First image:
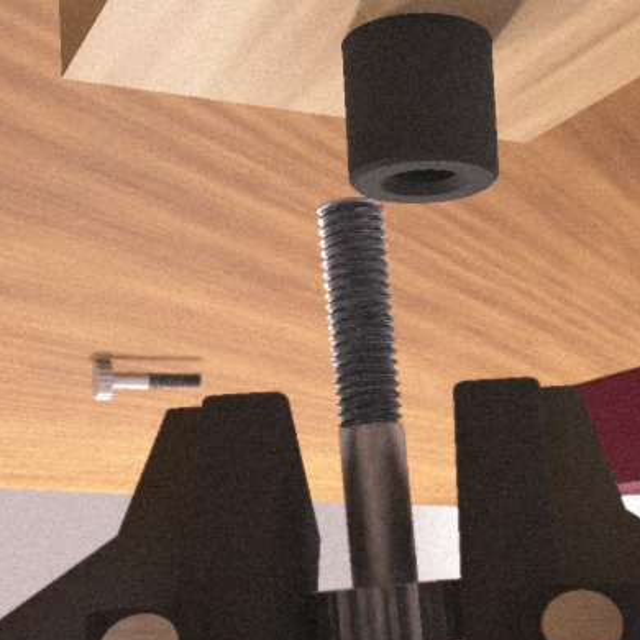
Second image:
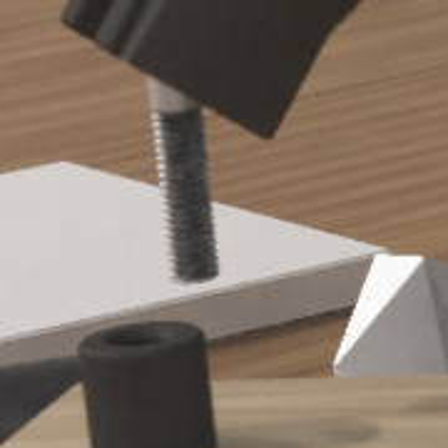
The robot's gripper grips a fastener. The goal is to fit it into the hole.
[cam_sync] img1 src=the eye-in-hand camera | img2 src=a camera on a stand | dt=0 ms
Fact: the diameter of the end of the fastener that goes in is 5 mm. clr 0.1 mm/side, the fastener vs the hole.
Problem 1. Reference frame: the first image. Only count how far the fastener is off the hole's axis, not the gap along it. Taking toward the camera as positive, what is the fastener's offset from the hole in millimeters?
6.5 mm

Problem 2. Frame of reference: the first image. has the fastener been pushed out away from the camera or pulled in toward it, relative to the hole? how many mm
pulled in toward the camera, 6.5 mm

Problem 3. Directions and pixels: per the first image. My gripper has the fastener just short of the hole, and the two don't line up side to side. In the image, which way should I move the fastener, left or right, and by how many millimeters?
Right, 5.7 mm

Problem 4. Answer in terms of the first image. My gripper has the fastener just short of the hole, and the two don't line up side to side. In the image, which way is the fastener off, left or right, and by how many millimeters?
Left, 5.7 mm

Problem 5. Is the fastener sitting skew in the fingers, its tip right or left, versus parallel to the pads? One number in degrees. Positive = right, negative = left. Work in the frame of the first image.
-2.3

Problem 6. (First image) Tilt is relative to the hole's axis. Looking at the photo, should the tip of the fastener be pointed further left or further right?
It should be pointed further right.
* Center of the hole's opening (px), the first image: (424, 183)
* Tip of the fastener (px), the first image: (350, 205)
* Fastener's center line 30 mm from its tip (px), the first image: (388, 612)
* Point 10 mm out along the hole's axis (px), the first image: (431, 308)
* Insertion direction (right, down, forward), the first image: [-0.05, -1.00, 0.05]
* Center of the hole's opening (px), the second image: (140, 336)
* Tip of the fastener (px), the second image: (195, 277)
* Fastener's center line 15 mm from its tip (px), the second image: (178, 121)
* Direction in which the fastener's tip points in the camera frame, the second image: [0.09, 0.93, 0.36]
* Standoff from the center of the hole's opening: 3.5 mm
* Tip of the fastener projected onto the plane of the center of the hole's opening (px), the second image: (199, 313)
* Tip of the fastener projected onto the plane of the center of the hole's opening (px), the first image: (348, 159)

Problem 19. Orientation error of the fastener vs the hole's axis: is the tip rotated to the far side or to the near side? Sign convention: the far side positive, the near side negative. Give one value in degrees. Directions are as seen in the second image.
2.3

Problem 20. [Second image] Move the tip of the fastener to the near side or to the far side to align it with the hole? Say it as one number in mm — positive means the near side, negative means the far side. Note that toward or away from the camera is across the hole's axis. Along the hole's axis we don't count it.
6.5

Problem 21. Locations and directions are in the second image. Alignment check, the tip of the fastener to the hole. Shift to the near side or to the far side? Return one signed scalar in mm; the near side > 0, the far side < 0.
6.5
